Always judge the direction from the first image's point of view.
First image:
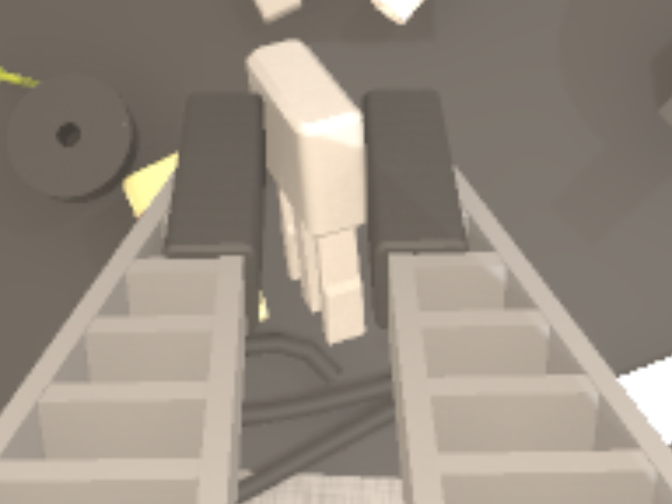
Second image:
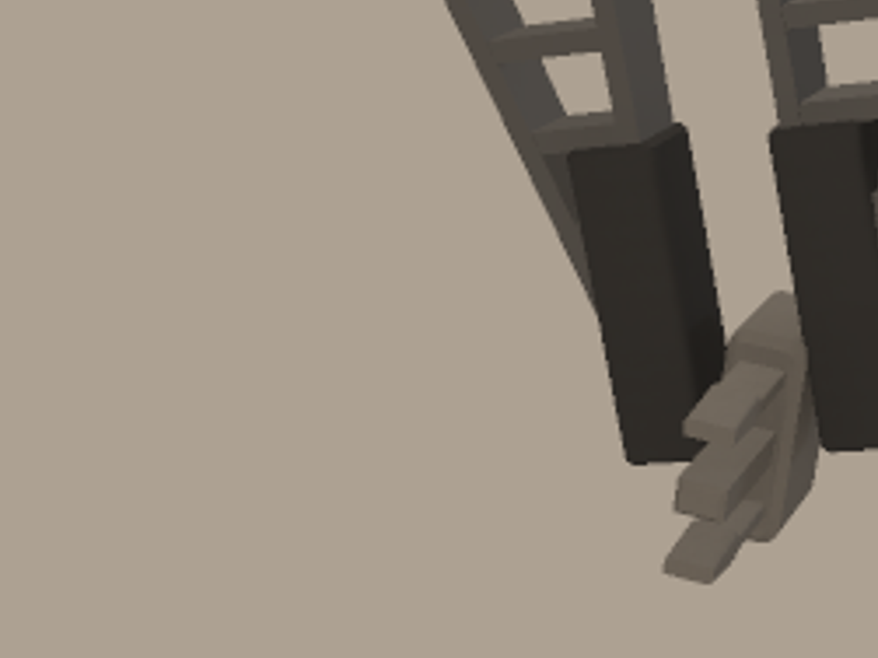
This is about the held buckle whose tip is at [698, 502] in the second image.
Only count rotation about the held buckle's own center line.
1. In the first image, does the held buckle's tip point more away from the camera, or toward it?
Away
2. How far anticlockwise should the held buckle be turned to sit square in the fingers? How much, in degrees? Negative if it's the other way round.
-19.4
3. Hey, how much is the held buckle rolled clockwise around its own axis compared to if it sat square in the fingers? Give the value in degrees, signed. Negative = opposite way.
-19.4
